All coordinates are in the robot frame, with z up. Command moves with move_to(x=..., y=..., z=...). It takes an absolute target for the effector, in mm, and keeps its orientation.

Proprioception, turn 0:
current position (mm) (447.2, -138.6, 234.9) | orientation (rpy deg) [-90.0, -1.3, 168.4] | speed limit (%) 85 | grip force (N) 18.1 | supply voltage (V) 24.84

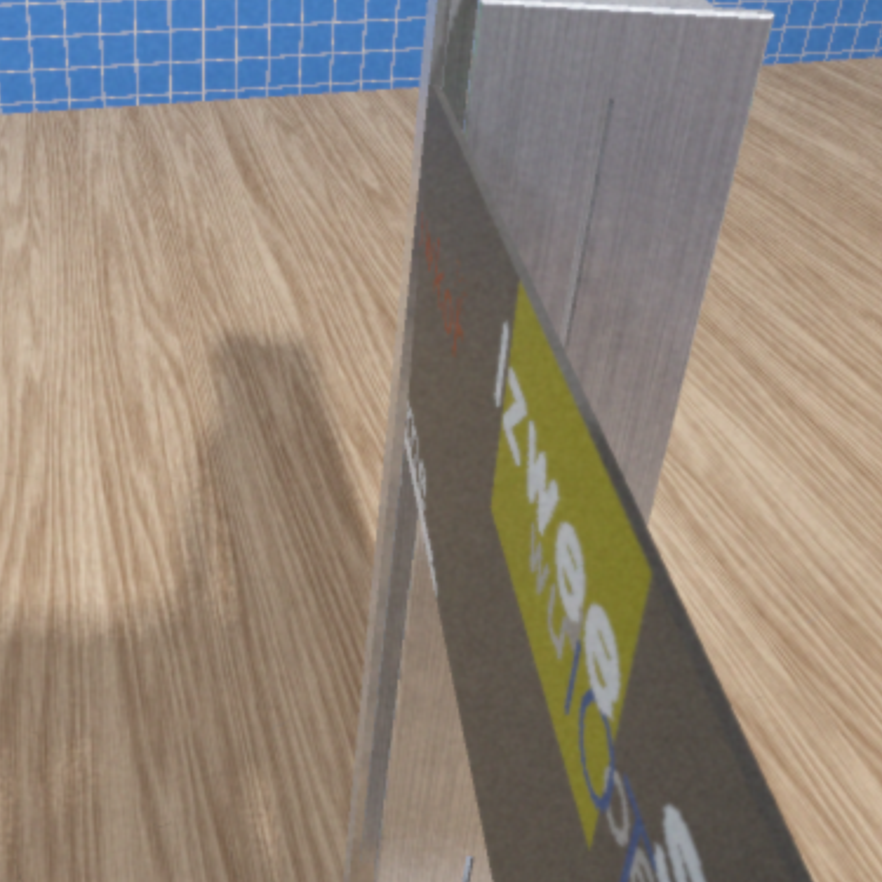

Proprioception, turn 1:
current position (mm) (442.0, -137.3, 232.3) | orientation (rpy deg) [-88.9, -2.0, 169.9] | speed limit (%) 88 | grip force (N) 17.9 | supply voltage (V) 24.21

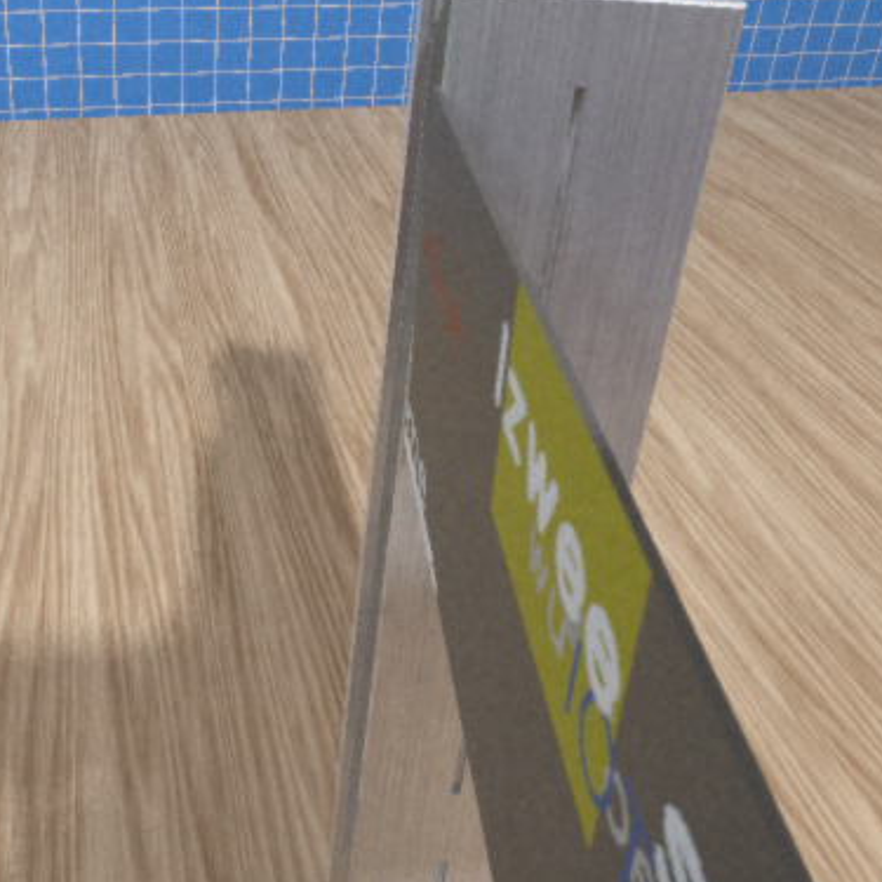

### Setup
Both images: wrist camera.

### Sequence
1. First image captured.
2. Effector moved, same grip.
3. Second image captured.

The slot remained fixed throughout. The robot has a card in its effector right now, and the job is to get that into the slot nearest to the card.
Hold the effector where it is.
move_to(x=442.0, y=-137.3, z=232.3)
